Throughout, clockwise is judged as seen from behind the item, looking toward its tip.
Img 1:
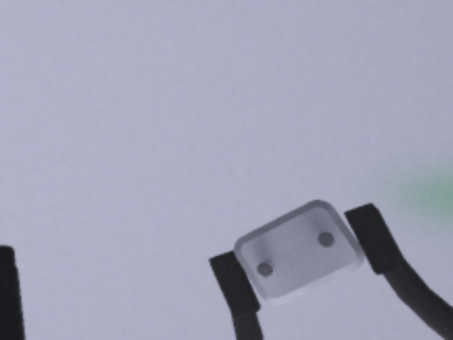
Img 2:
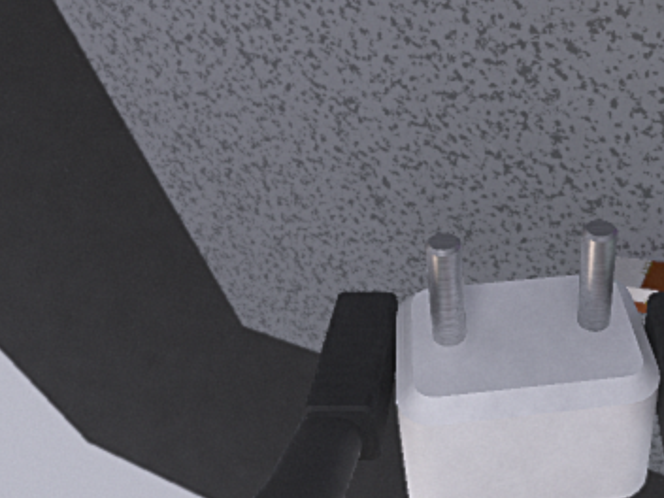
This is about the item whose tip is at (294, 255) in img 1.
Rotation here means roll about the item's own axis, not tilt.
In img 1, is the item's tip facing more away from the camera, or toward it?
toward
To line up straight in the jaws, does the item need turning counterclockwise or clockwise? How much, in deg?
counterclockwise, 8 degrees
